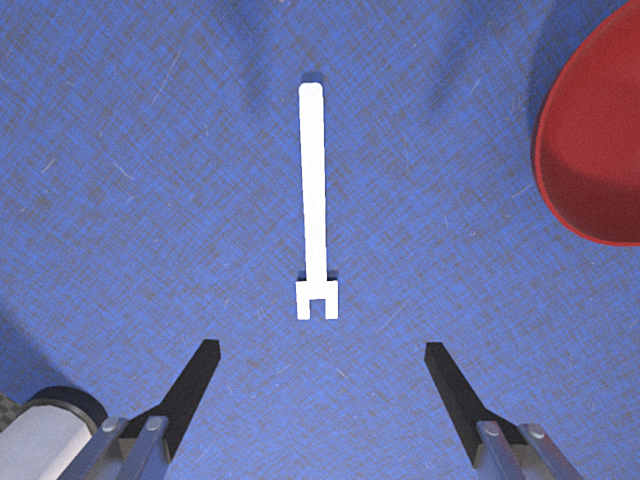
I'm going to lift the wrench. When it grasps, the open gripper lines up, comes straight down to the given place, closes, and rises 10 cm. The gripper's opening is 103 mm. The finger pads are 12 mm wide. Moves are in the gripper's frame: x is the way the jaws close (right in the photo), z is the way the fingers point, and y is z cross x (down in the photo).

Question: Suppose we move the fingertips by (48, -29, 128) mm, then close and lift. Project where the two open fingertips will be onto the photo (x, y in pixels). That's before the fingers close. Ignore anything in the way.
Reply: (319, 225) and (436, 226)

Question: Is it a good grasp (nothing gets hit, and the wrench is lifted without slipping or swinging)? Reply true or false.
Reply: false
